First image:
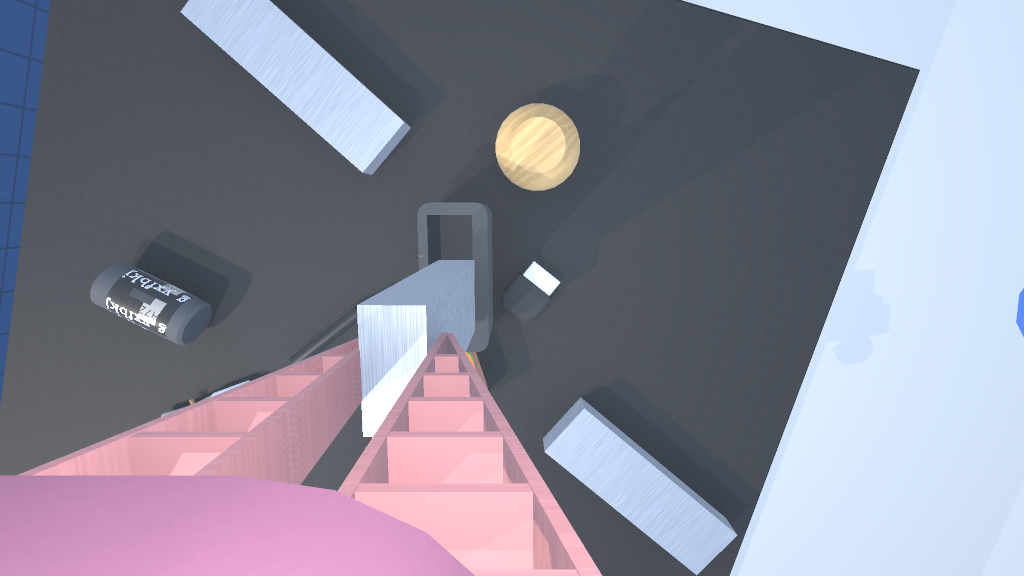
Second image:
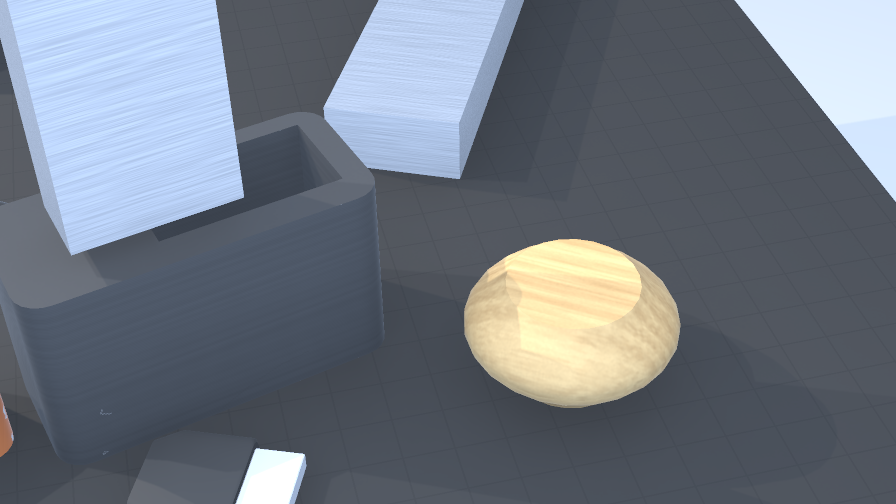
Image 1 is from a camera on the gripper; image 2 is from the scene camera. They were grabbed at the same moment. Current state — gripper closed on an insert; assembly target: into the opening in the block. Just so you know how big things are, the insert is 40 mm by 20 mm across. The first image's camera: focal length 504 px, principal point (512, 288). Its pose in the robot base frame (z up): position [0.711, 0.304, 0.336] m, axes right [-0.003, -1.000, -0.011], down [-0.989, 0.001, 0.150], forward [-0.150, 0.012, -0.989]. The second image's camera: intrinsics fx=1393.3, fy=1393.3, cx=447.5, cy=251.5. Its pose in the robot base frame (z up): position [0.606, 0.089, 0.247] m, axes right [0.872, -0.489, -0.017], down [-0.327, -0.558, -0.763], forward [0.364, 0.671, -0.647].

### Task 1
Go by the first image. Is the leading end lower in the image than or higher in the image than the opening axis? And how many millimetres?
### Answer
lower, 22.2 mm

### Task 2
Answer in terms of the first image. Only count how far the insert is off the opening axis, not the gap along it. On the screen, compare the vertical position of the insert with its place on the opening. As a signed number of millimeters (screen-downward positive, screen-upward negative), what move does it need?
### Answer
-22.2 mm

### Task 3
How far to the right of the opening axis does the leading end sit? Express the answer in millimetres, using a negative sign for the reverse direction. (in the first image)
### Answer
4.1

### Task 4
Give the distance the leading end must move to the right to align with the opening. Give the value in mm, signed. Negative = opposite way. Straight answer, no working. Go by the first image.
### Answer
-4.1

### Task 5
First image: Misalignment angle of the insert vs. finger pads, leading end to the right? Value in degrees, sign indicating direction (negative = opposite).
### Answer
1

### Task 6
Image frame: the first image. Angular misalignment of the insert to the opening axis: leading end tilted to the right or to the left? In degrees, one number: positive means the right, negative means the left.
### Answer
1

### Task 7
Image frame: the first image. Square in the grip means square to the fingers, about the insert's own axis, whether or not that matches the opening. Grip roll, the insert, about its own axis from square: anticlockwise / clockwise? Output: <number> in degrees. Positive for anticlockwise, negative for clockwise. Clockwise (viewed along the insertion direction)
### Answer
0
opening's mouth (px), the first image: (450, 255)
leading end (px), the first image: (457, 295)
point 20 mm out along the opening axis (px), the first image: (445, 258)
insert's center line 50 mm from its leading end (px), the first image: (442, 312)
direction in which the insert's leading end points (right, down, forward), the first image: [0.03, -0.15, 0.99]
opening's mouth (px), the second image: (231, 180)
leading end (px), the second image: (144, 201)
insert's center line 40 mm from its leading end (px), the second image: (113, 47)
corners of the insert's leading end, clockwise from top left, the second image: (44, 206), (211, 153), (244, 197), (71, 255)
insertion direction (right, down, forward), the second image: [0.02, 0.76, 0.65]
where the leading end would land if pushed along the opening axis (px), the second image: (147, 219)
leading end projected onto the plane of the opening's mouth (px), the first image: (458, 293)
